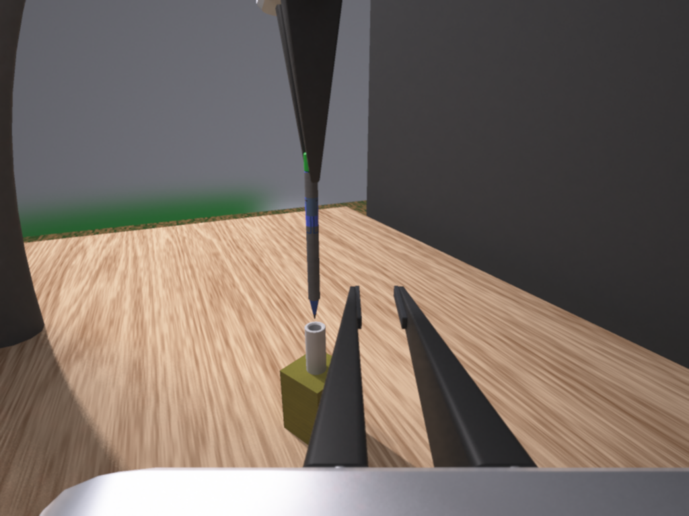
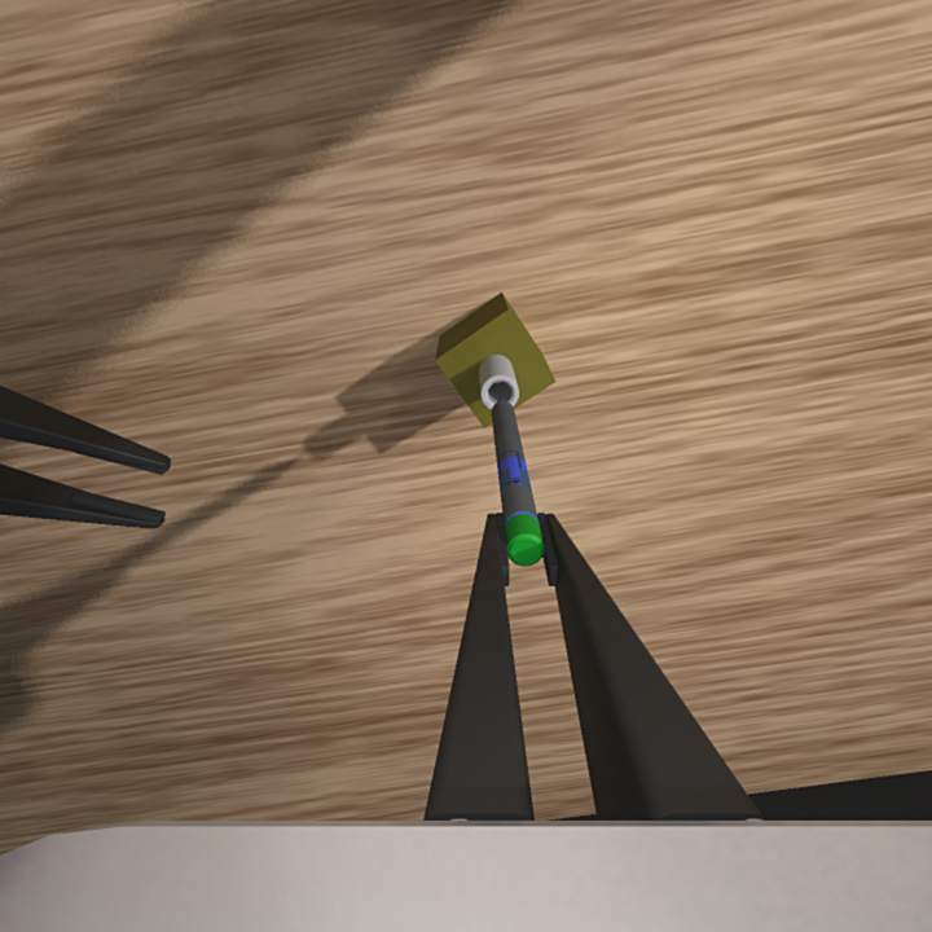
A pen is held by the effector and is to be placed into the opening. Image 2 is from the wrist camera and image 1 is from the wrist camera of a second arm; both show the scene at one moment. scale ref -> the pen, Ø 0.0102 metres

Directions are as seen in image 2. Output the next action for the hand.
It's lined up and straight, so push it straight in.
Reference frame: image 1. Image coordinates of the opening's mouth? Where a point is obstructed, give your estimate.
[315, 326]
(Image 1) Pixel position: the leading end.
[314, 318]
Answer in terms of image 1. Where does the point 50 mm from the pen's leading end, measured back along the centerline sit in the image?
[313, 265]
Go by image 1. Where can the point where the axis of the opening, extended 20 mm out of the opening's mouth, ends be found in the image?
[314, 306]
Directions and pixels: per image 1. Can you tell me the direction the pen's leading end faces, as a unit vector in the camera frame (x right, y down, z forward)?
[0.00, 0.93, 0.36]
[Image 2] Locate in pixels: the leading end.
[500, 398]
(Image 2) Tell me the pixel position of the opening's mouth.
[499, 394]
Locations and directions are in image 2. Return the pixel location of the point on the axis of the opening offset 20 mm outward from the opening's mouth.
[502, 406]
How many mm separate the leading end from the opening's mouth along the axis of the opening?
8.1 mm
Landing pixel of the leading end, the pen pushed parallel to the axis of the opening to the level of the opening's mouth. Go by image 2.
[499, 393]
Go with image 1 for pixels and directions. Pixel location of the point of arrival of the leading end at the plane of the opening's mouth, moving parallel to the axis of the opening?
[315, 326]
